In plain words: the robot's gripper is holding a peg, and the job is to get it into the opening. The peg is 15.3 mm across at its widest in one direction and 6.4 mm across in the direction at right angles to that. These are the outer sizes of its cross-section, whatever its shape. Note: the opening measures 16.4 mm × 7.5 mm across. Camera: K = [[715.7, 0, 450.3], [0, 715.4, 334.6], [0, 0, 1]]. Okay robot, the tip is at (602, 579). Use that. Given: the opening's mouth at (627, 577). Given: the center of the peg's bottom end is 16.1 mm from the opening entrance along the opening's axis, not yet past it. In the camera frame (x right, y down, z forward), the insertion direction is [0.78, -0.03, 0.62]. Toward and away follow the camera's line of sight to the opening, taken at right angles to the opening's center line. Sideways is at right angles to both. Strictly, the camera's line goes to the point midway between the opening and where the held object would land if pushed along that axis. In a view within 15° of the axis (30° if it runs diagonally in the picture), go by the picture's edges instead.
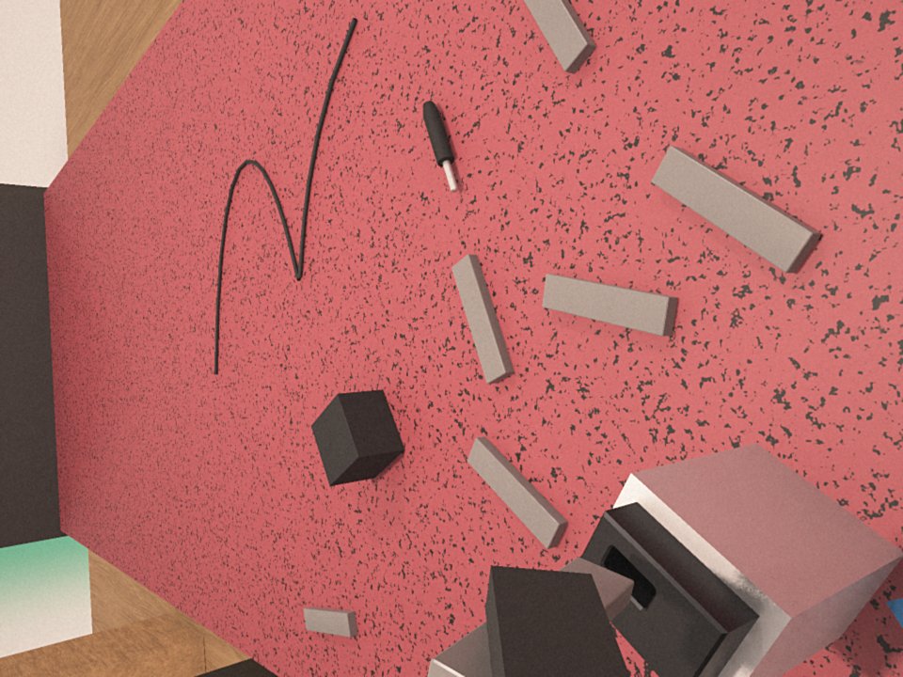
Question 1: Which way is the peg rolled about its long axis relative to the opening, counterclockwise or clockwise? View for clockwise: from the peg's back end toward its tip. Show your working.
Across its tip, its midline runs from (574, 567) to (632, 592)
Matched to the opening, that would run from (577, 559) to (628, 600)
So it's rolled about 17° counterclockwise
Answer: Counterclockwise
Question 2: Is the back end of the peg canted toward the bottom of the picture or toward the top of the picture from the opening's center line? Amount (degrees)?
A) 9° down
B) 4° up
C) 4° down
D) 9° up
A
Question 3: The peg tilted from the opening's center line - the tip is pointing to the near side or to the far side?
Far side
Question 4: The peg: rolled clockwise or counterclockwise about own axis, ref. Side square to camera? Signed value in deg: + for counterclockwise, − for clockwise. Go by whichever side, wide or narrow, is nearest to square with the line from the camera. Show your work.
Across its tip, its midline runs from (574, 567) to (632, 592)
Square to the camera, that would run from (582, 554) to (623, 606)
So it's rolled about 33° counterclockwise
Answer: 33
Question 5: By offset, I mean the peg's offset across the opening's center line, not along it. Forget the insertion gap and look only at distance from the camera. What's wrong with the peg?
Too close to the camera.
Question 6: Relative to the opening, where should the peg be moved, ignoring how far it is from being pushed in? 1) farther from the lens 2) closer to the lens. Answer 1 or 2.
1
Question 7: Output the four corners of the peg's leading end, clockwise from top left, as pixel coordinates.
(577, 555), (634, 580), (629, 604), (572, 579)
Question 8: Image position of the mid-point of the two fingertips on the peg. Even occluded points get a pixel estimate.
(531, 628)
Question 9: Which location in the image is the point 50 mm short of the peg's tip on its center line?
(504, 660)
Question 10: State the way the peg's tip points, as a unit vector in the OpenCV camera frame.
[0.55, -0.02, 0.84]
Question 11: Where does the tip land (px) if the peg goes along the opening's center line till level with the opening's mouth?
(642, 564)
